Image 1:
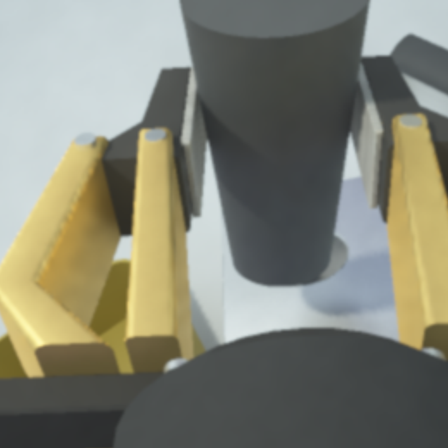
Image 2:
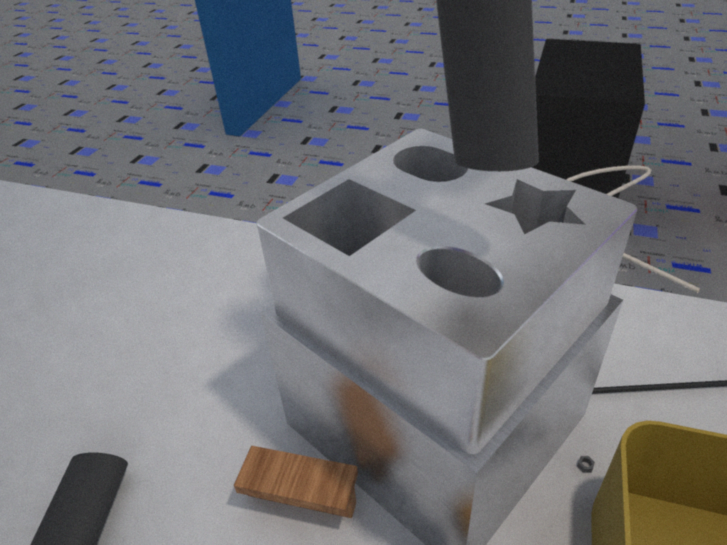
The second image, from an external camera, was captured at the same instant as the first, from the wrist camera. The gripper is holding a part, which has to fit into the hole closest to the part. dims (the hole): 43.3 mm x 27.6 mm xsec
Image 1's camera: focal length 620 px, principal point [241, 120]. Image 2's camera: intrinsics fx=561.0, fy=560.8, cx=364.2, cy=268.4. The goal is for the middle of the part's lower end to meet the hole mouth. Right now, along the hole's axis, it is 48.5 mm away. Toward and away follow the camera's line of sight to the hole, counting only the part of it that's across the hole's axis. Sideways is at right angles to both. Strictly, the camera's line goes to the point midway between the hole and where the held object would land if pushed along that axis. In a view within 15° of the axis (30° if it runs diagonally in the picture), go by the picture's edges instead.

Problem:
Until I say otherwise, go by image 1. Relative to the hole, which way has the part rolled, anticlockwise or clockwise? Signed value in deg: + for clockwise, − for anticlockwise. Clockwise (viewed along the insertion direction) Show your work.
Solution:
Across its tip, its midline runs from [232, 260] to [330, 255]
Matched to the hole, that would run from [232, 261] to [329, 254]
So it's rolled about 2° clockwise
Answer: 2
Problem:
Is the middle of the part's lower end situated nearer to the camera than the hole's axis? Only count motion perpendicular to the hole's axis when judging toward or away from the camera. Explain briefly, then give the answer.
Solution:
Image 1: tip at [281, 257], hole at [303, 256]
Image 2: tip at [494, 160], hole at [458, 270]
Let g be the gap along the axis, d the offset away from image 1's camera, and s the offset to the right in image 1
s ≈ -8.5 mm
In image 1 it looks 3.8 mm out along the axis: 0.44 g + 0.9 d + 0.03 s = 3.8
In image 2 it looks 48.4 mm out along the axis: 0.76 g - 0.64 d + 0.12 s = 48.4
Solving: g = 48.8 mm, d = -19.3 mm
Answer: yes
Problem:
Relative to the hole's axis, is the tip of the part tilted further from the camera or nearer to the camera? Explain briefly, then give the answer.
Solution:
Tip at [281, 257]
50 mm back along its center line: [279, 202]
If it were straight, that would be at [244, 200]
The difference has a component of 18.2 px nearer to the camera
At about 2.5 px/mm, that's 18.2 / 2.5 = 7.3 mm
Its tail end leans asin(7.3 / 50) = 8° that way, so its tip points further from the camera
Answer: further
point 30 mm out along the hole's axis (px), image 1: [287, 230]
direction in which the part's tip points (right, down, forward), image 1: [0.06, 0.56, 0.83]
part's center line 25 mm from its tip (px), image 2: [490, 102]
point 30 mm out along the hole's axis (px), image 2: [462, 217]
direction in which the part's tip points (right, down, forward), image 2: [0.18, 0.87, 0.46]
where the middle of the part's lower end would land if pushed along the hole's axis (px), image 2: [485, 248]
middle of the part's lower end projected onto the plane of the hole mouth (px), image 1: [307, 299]
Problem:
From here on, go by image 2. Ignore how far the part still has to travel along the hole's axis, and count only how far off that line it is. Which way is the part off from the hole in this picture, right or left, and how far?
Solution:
Right, 11.4 mm
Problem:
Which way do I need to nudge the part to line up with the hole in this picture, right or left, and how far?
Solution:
Left, 11.4 mm
